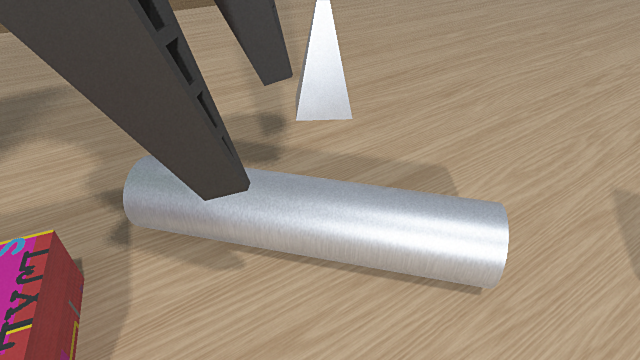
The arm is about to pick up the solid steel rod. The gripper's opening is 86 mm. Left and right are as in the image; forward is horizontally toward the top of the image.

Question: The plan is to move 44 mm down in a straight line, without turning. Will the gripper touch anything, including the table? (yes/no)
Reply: no
